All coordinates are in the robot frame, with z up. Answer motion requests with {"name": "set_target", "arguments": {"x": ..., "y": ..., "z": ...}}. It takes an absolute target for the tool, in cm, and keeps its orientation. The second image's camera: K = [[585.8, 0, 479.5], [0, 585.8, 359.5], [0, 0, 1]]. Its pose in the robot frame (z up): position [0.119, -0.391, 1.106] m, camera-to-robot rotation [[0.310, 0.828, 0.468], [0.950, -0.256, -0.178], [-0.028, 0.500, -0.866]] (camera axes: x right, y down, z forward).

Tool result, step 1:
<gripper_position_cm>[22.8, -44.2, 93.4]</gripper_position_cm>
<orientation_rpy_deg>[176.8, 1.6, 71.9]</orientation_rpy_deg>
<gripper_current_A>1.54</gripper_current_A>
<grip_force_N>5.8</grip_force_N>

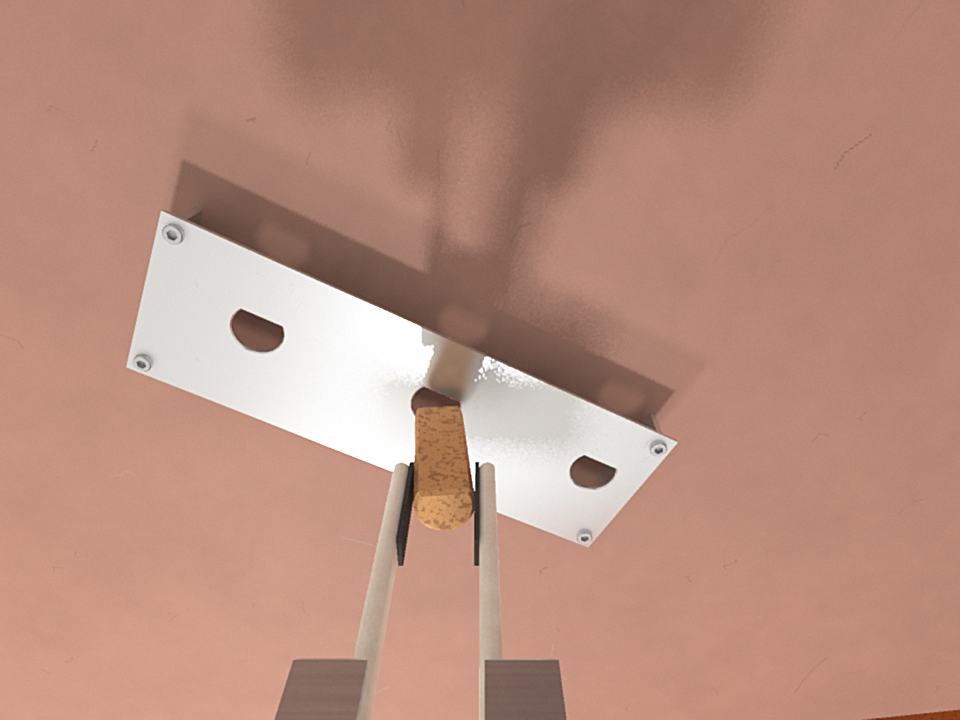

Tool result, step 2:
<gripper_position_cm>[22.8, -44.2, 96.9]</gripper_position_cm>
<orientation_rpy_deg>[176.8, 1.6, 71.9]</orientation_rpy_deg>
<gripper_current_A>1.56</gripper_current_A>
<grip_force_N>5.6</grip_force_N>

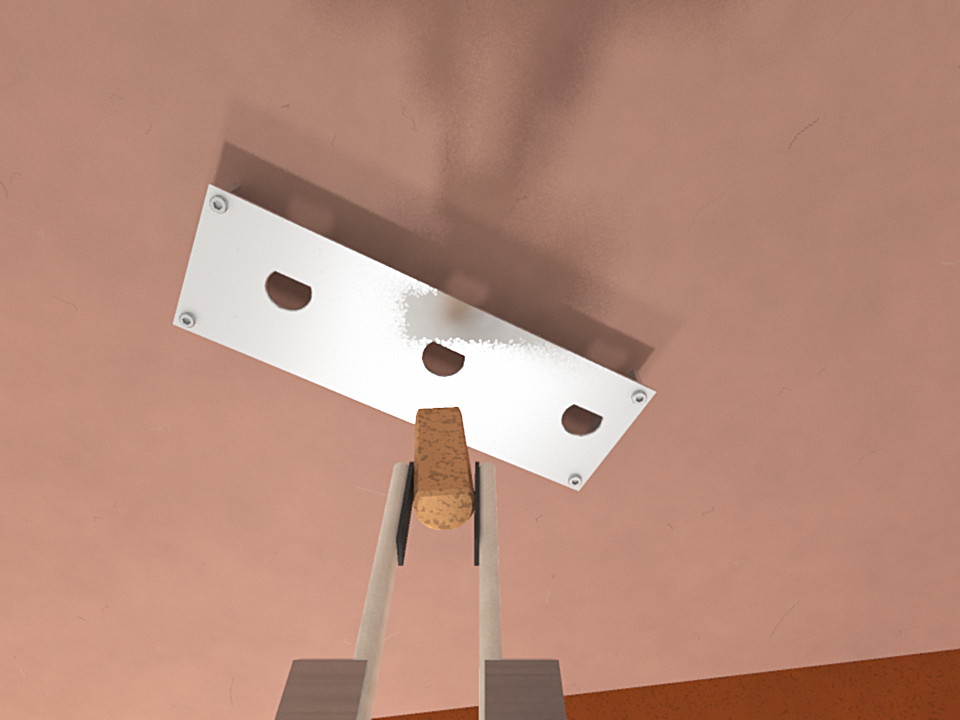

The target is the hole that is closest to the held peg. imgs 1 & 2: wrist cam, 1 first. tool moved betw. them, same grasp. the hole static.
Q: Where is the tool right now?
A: [22.8, -44.2, 96.9]
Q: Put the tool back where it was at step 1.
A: {"name": "set_target", "arguments": {"x": 22.8, "y": -44.2, "z": 93.4}}
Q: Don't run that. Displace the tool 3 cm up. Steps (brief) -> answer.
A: Now at [22.8, -44.2, 96.9]
Move by [0.0, 0.0, 3.0]
x: 22.8 + 0.0 = 22.8
y: -44.2 + 0.0 = -44.2
z: 96.9 + 3.0 = 99.9
Answer: {"name": "set_target", "arguments": {"x": 22.8, "y": -44.2, "z": 99.9}}
